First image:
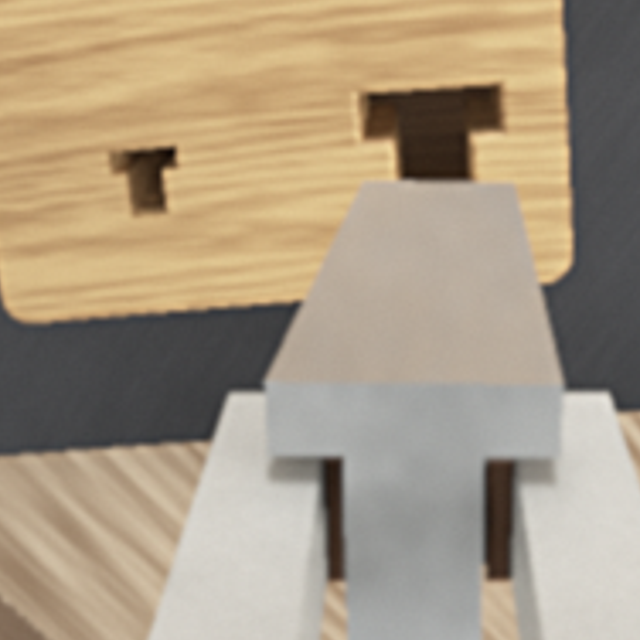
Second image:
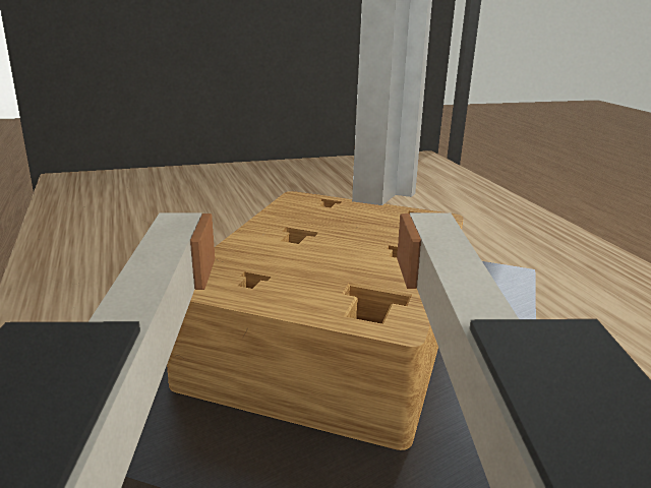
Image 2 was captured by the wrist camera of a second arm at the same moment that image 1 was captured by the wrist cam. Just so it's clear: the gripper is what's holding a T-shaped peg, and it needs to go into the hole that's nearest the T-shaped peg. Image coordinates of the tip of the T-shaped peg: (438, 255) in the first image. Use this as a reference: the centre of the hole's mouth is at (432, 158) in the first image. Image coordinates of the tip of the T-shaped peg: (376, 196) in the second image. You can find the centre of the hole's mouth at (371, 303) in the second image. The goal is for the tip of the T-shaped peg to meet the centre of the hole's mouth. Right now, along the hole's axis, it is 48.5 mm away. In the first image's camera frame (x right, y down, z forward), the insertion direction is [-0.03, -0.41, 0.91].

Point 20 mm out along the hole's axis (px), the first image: (433, 181)
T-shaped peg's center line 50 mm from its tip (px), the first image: (430, 334)
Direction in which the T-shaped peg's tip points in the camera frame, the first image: [0.00, -0.34, 0.94]
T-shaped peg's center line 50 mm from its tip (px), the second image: (386, 54)
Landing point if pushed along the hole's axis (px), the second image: (368, 309)
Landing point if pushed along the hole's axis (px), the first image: (435, 187)
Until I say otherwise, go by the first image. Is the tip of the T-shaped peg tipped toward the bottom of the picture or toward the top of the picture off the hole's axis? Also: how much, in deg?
Down, 4 deg
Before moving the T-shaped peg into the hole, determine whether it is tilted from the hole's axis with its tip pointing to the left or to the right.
Right
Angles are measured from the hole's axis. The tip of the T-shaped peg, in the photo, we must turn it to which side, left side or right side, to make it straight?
left
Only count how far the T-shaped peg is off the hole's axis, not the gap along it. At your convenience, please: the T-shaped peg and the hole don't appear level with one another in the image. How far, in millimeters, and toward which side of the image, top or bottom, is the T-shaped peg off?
Toward the bottom, 5.5 mm
